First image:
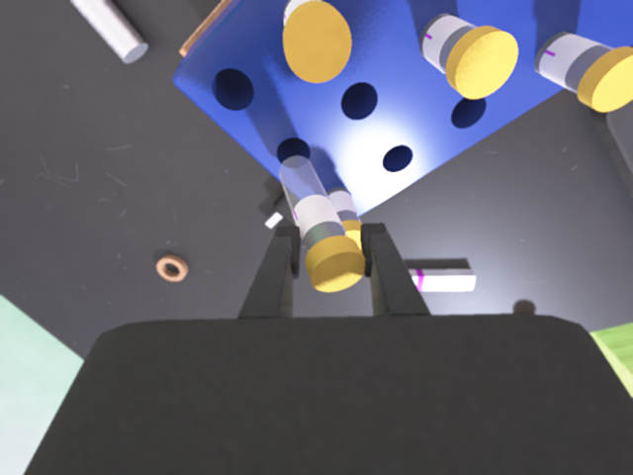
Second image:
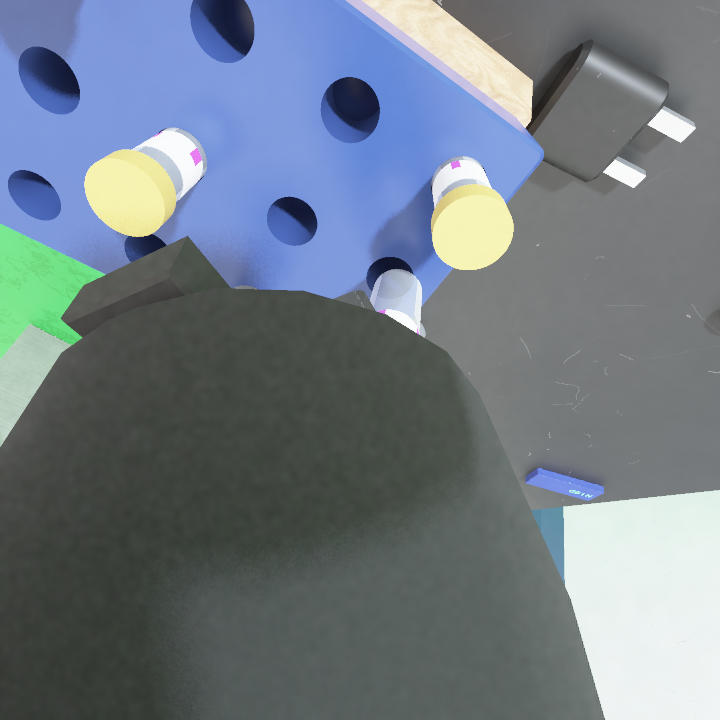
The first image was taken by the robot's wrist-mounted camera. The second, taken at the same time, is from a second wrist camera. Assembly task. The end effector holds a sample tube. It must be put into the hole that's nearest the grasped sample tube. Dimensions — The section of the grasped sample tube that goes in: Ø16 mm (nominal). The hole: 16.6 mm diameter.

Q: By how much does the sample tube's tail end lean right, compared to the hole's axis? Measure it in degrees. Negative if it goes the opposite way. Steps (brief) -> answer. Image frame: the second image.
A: Tip at [397, 291]
10 mm back along its center line: [395, 303]
If it were straight, that would be at [397, 307]
The difference has a component of 2.2 px left
At about 3.22 px/mm, that's 2.2 / 3.22 = 0.7 mm
Its tail end leans asin(0.7 / 10) = 4° that way, so its tip points right
Answer: -4
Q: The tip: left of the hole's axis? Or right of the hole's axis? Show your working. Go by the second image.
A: Tip at [397, 291], hole at [389, 278]
Gap along the axis ≈ 10.2 mm
Pushed straight in, it lands at [398, 276]
Its miss has a component of 8.1 px right
Scale that way ≈ 2.89 px/mm
Offset = 8.1 / 2.89 = 2.8 mm
Answer: Right
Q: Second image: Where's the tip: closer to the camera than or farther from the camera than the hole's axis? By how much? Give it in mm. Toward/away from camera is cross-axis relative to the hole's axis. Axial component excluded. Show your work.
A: The second image: tip at [397, 291], hole at [389, 278]
The first image: tip at [295, 170], hole at [293, 153]
Let g be the gap along the axis, d the offset away from the second image's camera, and s the offset to the right in the second image
s ≈ 2.8 mm
In the second image it looks 4.0 mm out along the axis: 0.49 g + 0.87 d - 0.02 s = 4.0
In the first image it looks 7.6 mm out along the axis: 0.5 g - 0.37 d + 0.79 s = 7.6
Solving: g = 10.0 mm, d = -1.0 mm
Answer: 1.0 mm closer
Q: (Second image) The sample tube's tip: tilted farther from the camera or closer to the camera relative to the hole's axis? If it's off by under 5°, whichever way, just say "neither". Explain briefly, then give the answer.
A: Tip at [397, 291]
10 mm back along its center line: [395, 303]
If it were straight, that would be at [397, 307]
The difference has a component of 3.6 px closer to the camera
At about 2.73 px/mm, that's 3.6 / 2.73 = 1.3 mm
Its tail end leans asin(1.3 / 10) = 7° that way, so its tip points farther from the camera
Answer: Farther
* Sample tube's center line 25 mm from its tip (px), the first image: [308, 202]
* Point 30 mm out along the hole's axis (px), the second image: [387, 328]
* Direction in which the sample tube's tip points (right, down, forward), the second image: [0.14, -0.52, 0.84]
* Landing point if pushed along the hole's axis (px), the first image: [293, 159]
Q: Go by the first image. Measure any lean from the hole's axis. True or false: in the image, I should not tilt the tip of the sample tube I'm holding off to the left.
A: True
